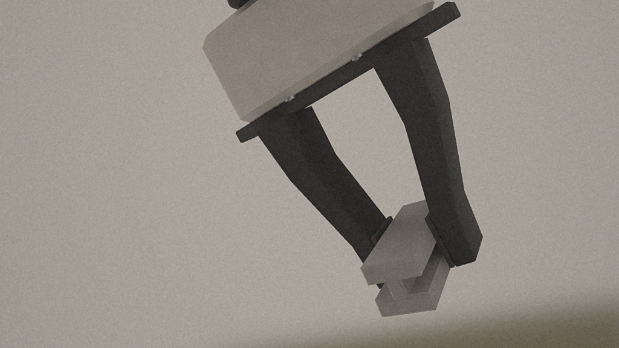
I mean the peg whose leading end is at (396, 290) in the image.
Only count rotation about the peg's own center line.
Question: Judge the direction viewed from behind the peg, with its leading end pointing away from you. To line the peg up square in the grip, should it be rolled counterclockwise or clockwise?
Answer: clockwise
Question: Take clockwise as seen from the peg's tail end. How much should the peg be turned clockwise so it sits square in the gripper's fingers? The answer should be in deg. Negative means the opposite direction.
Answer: 6
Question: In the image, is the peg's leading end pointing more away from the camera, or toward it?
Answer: toward
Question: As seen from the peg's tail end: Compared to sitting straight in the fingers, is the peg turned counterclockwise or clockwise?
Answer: counterclockwise
